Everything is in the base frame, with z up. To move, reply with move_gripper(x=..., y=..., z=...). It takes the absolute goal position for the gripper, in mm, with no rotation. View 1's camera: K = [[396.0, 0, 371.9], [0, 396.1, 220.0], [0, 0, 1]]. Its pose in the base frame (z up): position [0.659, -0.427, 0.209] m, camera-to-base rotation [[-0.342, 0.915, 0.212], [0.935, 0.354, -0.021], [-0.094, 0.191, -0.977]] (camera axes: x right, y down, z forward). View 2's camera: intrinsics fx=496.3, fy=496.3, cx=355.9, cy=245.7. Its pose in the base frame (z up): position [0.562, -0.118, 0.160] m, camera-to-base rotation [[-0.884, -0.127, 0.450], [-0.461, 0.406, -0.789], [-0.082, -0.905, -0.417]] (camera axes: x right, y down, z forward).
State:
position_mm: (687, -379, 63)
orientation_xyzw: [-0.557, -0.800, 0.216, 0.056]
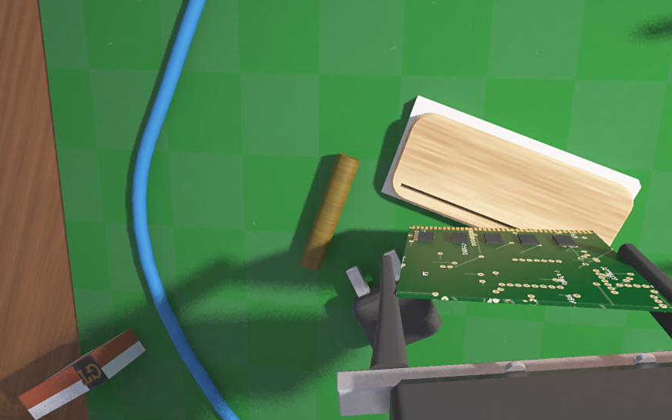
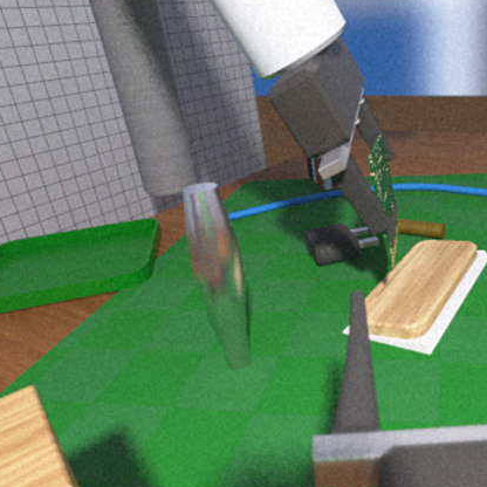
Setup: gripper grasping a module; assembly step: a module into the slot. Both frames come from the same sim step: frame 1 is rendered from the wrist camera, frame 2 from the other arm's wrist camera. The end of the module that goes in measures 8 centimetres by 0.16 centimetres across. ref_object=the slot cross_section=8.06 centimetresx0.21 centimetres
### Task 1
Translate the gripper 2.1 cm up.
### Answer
move_gripper(x=687, y=-379, z=84)
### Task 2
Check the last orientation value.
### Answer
[-0.557, -0.800, 0.216, 0.056]
